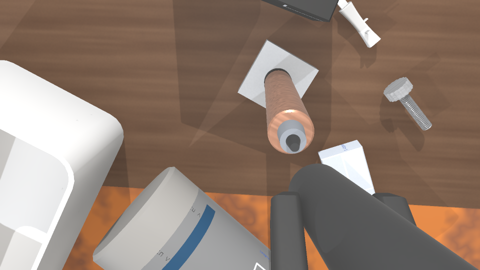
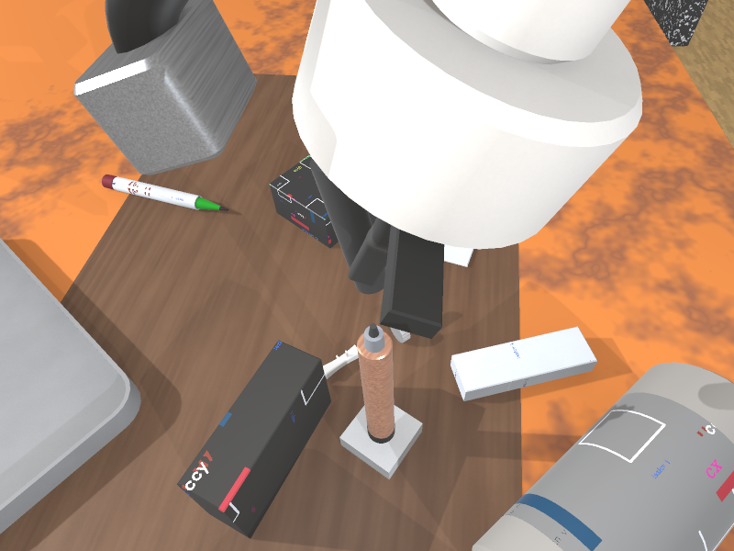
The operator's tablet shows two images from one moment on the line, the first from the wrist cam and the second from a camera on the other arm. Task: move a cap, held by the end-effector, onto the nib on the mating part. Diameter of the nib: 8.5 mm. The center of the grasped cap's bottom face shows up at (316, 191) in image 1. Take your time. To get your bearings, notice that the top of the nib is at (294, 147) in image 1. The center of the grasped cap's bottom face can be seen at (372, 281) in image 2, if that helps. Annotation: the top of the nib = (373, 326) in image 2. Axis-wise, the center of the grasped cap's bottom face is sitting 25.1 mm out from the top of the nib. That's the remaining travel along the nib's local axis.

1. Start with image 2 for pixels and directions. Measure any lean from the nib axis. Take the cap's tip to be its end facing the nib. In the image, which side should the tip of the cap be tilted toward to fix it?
Left

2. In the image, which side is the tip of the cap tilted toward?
Right

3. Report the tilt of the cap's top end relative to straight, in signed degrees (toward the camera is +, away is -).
-7°

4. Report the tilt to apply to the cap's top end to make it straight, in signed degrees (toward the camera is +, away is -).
+7°

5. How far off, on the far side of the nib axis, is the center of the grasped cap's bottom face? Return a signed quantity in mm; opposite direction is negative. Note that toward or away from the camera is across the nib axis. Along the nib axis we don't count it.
2.2

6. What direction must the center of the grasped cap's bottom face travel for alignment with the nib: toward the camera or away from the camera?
toward
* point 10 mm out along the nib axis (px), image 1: (298, 161)
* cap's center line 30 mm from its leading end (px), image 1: (374, 254)
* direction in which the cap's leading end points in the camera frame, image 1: [-0.04, -0.11, 0.99]
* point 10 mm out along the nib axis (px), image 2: (372, 311)
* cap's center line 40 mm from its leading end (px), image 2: (340, 191)
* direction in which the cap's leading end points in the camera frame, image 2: [0.24, 0.68, 0.69]
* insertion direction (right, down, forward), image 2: [0.05, 0.62, 0.78]
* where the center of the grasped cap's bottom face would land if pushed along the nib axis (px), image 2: (375, 321)
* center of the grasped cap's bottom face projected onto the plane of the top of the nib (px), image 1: (303, 149)
